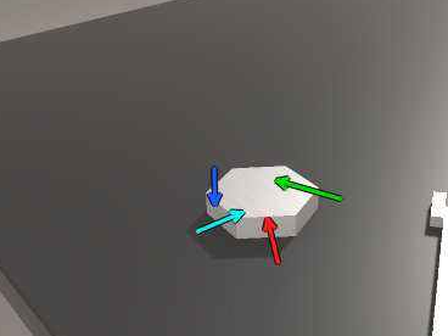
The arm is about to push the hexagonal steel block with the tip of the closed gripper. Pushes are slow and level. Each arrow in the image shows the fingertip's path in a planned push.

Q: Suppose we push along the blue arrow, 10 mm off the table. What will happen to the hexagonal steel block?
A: It slides, and turns counterclockwise by about 20° (seen from above).
